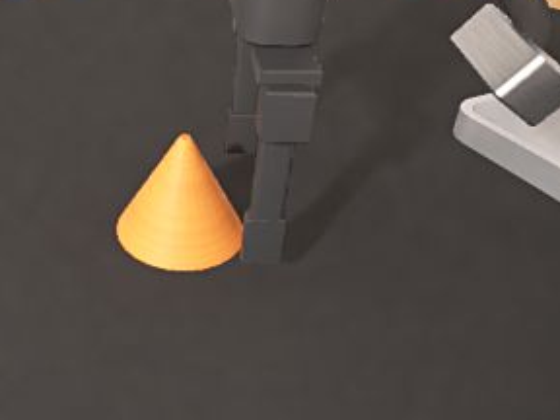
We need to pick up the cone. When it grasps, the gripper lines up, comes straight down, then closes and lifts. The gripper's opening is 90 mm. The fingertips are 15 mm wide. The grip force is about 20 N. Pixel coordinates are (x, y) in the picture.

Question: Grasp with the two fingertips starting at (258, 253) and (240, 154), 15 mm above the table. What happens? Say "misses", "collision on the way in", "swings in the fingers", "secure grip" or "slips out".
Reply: misses
